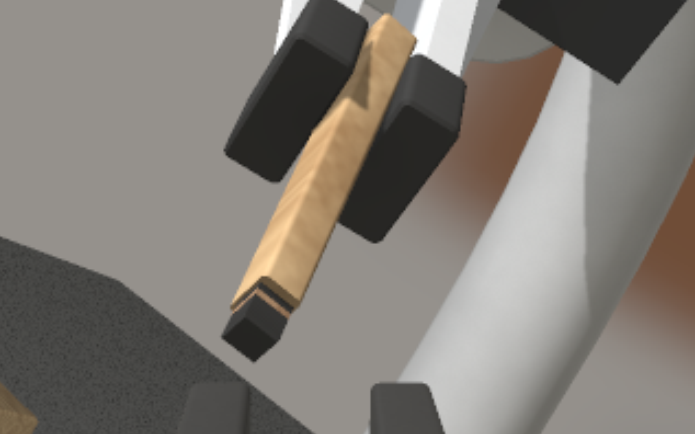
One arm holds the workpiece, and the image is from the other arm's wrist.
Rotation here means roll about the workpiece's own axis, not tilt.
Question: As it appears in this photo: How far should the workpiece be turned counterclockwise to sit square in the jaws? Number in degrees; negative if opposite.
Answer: 9
